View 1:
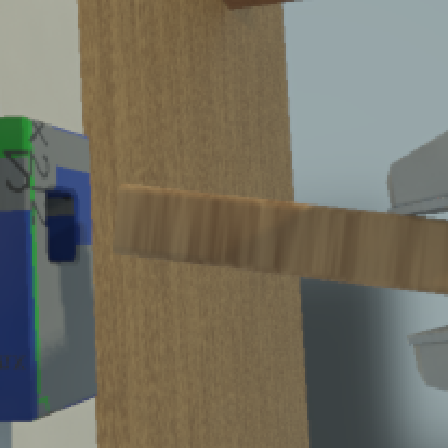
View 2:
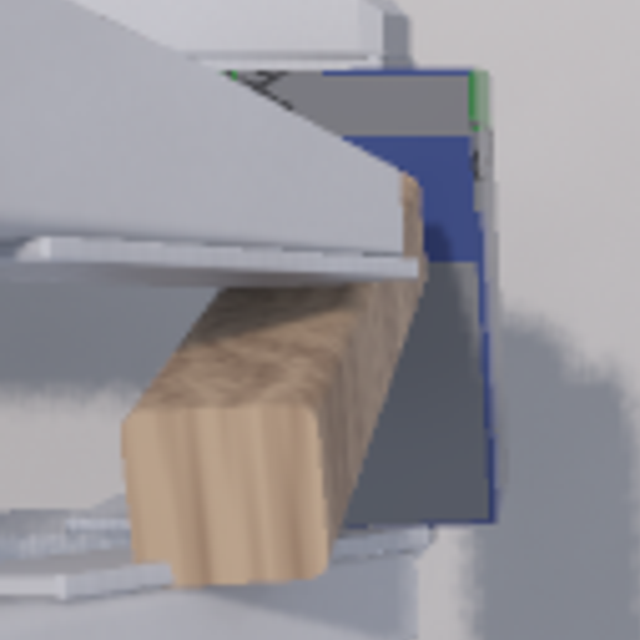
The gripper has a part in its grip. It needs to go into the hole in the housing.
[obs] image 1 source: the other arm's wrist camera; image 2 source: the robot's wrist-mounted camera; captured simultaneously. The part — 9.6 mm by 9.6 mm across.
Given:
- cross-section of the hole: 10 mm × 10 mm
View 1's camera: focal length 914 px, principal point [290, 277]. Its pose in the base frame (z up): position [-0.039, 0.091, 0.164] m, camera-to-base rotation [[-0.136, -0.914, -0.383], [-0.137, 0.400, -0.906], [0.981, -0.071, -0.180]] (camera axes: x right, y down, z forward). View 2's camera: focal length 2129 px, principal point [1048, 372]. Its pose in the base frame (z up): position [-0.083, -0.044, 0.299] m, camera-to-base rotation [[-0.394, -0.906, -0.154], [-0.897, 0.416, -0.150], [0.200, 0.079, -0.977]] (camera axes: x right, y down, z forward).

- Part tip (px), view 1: [128, 219]
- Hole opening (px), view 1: [63, 226]
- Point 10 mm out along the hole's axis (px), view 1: [131, 223]
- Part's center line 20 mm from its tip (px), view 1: [268, 236]
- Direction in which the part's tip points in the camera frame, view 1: [-0.98, -0.12, 0.18]
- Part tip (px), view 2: [361, 233]
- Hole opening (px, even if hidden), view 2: [352, 235]
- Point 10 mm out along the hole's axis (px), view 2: [337, 243]
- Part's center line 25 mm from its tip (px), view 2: [322, 308]
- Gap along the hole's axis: 8.9 mm
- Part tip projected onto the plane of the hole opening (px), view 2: [373, 227]
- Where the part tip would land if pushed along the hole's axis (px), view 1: [68, 222]
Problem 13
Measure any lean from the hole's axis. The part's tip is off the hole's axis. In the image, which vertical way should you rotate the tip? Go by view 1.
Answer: Down
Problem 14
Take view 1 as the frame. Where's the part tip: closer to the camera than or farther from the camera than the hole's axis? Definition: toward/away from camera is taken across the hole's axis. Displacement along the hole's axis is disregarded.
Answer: Farther
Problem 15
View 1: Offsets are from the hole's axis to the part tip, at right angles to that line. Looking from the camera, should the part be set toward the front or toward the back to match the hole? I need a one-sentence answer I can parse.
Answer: It should be set toward the front.
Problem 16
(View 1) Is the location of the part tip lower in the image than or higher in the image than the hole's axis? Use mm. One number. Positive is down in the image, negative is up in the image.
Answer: -0.6
